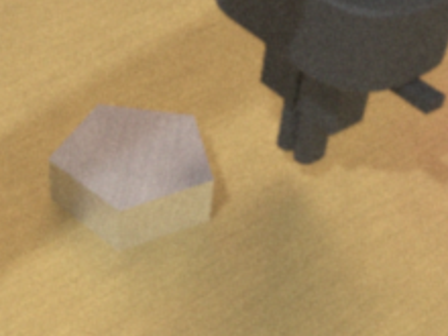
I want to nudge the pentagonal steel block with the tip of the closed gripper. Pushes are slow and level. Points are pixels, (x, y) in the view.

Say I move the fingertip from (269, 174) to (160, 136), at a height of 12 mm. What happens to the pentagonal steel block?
It slides, and turns counterclockwise by about 35° (seen from above).
